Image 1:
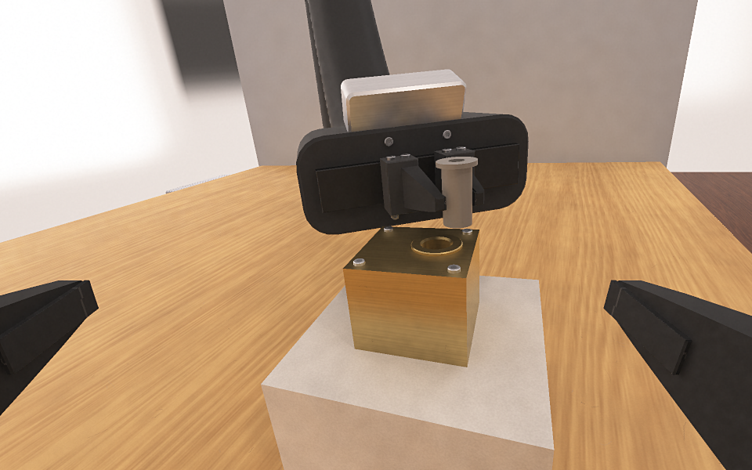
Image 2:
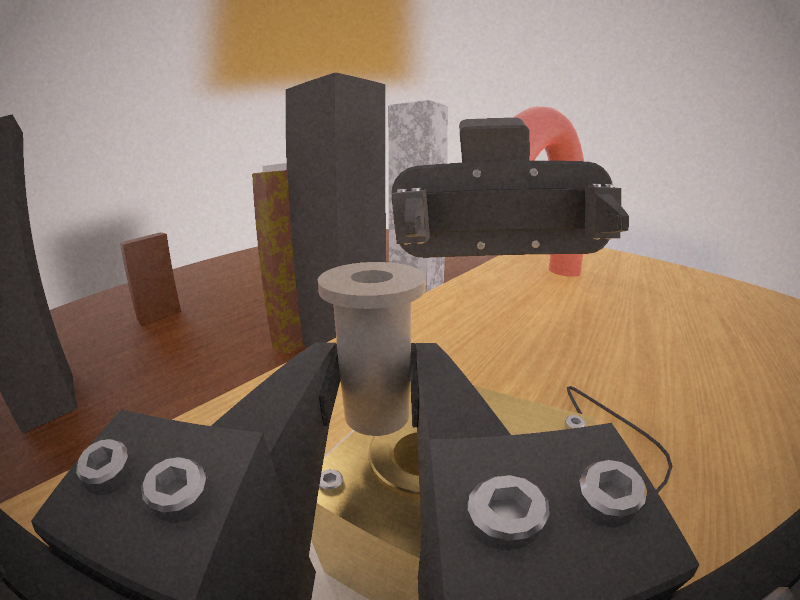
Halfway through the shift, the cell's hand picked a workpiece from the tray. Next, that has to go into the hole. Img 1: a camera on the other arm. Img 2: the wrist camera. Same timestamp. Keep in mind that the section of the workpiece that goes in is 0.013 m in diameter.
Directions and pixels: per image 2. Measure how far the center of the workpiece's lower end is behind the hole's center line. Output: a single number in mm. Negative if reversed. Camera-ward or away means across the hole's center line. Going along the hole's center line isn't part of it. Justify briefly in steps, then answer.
Image 2: lower end at (376, 413), hole at (424, 449)
Image 1: lower end at (457, 223), hole at (436, 242)
Let g be the gap along the axis, d the offset away from image 2's camera, and s the offset to the right in image 2
s ≈ -9.9 mm
In image 2 it looks 6.6 mm out along the axis: 0.69 g + 0.72 d + 0.07 s = 6.6
In image 1 it looks 8.5 mm out along the axis: 0.92 g - 0.37 d - 0.12 s = 8.5
Solving: g = 8.7 mm, d = 1.8 mm
Answer: 1.8
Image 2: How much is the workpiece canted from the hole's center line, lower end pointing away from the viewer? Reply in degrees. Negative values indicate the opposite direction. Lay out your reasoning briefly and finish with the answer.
If it were straight, the workpiece would be seen about 50° from end-on
It's seen about 50° from end-on
Its upper end leans 50 - 50 = 0°
Answer: 0
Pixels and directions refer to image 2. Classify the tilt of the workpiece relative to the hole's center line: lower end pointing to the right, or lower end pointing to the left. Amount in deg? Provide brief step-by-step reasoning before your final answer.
Lower end at (376, 413)
20 mm back along its center line: (373, 324)
If it were straight, that would be at (373, 324)
The difference has a component of 0.0 px to the left
At about 5.8 px/mm, that's 0.0 / 5.8 = 0.0 mm
Its upper end leans asin(0.0 / 20) = 0° that way
Answer: 0°
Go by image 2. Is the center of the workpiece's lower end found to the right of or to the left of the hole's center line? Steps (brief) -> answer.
Lower end at (376, 413), hole at (424, 449)
Gap along the axis ≈ 8.6 mm
Pushed straight in, it lands at (378, 443)
Its miss has a component of 46.6 px to the left
Scale that way ≈ 4.73 px/mm
Offset = 46.6 / 4.73 = 9.9 mm
Answer: Left
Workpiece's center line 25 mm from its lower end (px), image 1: (456, 168)
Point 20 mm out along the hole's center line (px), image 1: (434, 201)
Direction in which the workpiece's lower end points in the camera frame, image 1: [0.10, 0.93, 0.36]
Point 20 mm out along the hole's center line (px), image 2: (429, 371)
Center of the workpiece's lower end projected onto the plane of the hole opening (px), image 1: (458, 240)
